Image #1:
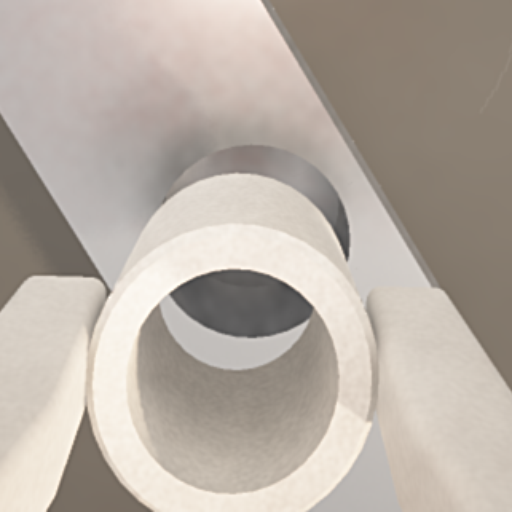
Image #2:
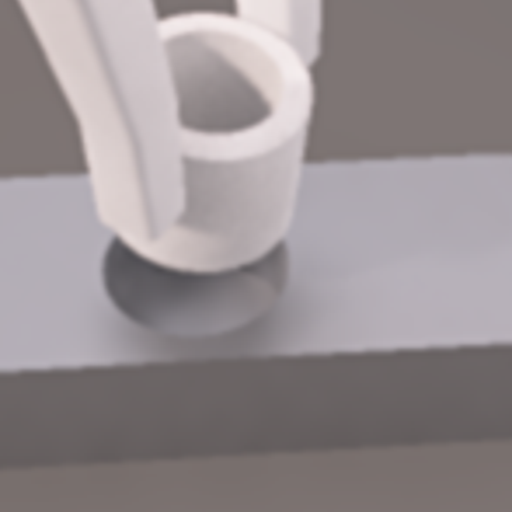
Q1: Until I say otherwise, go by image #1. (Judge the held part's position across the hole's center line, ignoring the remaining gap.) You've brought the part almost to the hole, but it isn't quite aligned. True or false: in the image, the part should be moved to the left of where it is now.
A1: False
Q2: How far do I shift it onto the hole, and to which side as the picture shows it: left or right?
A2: 2.0 mm to the right
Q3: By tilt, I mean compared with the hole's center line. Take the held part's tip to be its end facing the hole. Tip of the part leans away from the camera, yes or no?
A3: Yes
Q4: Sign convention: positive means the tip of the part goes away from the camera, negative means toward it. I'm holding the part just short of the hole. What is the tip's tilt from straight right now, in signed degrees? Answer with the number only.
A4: 8.6
